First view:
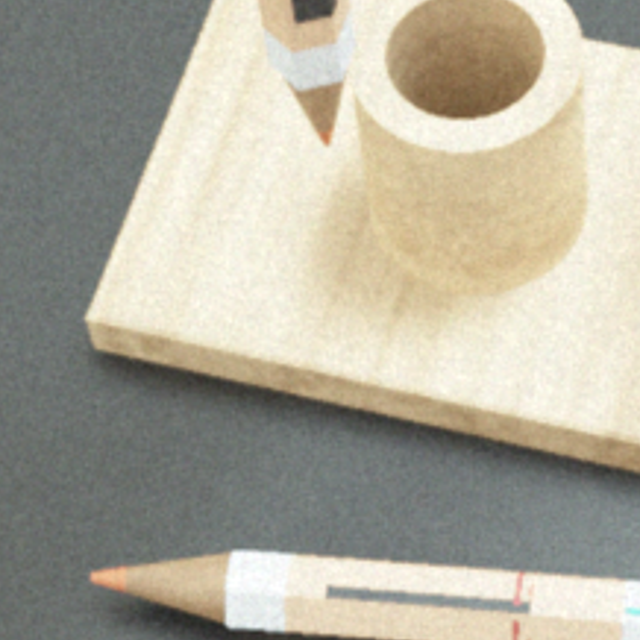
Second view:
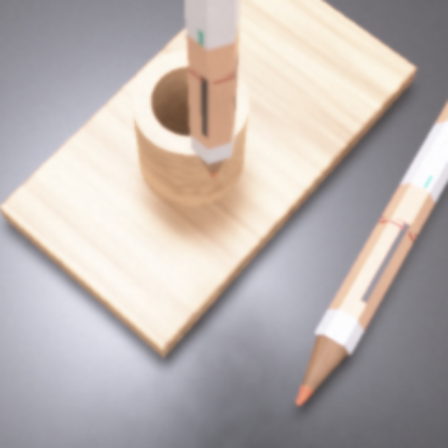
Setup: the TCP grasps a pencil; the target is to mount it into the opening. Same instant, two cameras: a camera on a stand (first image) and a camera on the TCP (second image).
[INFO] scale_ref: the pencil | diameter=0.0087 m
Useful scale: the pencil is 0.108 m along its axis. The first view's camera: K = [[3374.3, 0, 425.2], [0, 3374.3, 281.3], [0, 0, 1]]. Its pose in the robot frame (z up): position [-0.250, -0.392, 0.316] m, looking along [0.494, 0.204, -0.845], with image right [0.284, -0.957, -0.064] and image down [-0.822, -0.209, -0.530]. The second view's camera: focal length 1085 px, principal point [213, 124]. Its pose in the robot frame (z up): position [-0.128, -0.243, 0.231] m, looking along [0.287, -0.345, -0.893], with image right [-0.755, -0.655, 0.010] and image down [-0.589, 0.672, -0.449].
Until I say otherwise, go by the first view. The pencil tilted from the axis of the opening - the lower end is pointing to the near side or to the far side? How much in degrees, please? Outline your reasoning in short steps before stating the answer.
If it were straight, the pencil would be seen about 35° from end-on
It's seen about 35° from end-on
Its top leans 35 - 35 = 0°
=> 0 degrees
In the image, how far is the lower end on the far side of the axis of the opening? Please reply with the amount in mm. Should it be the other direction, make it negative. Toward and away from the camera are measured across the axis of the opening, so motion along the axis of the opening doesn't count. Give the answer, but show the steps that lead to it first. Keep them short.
The first view: lower end at [326, 143], opening at [465, 54]
The second view: lower end at [213, 175], opening at [190, 100]
Let g be the gap along the axis, d the offset away from the first view's camera, and s the offset to the right in the first view
s ≈ -15.1 mm
In the first view it looks -7.6 mm out along the axis: 0.59 g + 0.81 d + 0.03 s = -7.6
In the second view it looks 4.2 mm across the axis (right is positive): -0.94 d + 0.34 s = 4.2
Solving: g = 1.5 mm, d = -9.9 mm
=> -9.9
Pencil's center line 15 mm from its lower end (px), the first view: [312, 54]
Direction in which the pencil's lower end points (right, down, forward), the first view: [0.07, 0.54, 0.84]
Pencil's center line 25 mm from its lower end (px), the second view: [213, 117]
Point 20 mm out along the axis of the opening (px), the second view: [189, 51]
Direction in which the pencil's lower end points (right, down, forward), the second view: [0.00, 0.45, 0.89]
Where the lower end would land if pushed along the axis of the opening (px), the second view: [213, 178]
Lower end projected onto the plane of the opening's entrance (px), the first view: [328, 150]
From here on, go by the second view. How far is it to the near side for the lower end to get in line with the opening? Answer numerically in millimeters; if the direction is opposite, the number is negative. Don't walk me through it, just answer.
-17.4
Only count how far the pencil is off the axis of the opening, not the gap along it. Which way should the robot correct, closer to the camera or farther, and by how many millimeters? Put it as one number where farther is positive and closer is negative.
+17.4 mm
